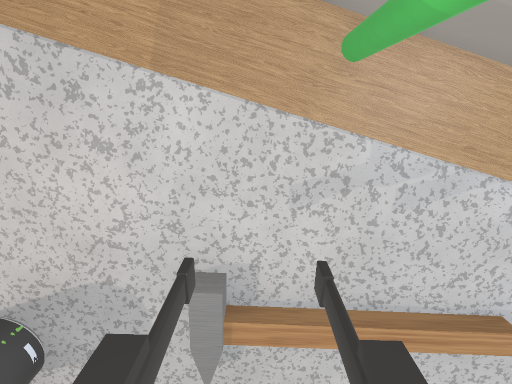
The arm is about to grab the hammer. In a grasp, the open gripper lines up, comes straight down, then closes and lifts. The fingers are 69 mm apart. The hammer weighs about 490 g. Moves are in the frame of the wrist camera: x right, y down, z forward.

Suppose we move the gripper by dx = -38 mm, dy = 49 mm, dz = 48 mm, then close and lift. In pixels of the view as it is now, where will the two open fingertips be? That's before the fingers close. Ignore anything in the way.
(159, 317) and (250, 319)

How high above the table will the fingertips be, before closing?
30 mm

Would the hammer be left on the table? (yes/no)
yes

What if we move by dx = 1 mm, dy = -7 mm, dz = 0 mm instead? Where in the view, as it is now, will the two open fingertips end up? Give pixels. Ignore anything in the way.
(197, 259) and (317, 262)

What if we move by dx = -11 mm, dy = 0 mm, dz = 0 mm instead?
(175, 271) and (296, 274)

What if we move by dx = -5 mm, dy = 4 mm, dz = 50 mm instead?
(204, 257) and (294, 259)

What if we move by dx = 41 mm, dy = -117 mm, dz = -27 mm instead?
(269, 40) and (416, 43)

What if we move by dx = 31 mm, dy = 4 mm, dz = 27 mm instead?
(250, 266) and (352, 268)
